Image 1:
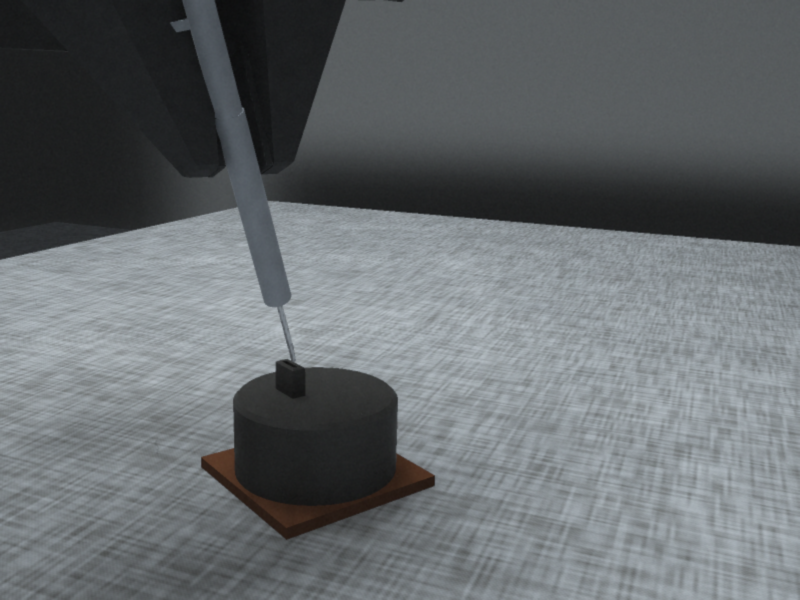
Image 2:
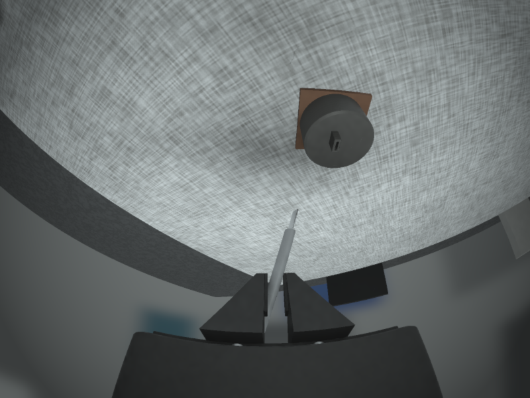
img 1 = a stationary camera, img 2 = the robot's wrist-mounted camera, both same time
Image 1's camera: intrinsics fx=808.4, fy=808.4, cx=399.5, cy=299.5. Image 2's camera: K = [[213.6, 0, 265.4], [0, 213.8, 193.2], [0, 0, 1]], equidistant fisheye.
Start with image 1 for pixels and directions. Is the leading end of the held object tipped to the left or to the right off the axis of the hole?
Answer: Right
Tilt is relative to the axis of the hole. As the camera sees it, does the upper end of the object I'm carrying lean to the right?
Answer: No
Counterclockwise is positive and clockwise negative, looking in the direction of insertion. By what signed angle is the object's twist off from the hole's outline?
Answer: -27.9°
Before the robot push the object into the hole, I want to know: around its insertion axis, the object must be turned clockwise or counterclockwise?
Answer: Counterclockwise
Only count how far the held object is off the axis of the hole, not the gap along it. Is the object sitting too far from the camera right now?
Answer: No
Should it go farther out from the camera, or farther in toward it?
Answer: Farther out from the camera, 49.1 mm.
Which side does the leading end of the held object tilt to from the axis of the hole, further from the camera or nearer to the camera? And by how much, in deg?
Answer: Further, 13.3 degrees
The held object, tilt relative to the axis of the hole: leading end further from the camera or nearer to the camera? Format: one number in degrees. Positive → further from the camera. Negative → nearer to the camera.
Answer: 13.3
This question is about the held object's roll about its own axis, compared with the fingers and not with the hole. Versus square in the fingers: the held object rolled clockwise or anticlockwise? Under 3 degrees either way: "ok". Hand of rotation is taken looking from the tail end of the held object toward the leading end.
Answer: Clockwise
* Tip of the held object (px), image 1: (292, 355)
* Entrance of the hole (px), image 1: (290, 363)
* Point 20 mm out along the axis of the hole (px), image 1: (289, 301)
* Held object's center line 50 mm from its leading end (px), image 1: (241, 162)
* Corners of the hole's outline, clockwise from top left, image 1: (281, 361), (286, 360), (298, 366), (294, 367)
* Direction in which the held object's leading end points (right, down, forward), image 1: [0.16, 0.86, 0.48]
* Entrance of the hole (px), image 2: (336, 146)
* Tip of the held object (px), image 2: (295, 210)
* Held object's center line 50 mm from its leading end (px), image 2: (276, 278)
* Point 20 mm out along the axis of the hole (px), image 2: (344, 168)
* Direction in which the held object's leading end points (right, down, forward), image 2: [0.30, -0.81, 0.51]
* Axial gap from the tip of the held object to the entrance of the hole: 19.3 mm
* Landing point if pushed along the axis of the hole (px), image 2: (293, 189)
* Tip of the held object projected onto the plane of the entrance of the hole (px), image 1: (293, 428)
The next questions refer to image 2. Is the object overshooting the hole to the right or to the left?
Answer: left
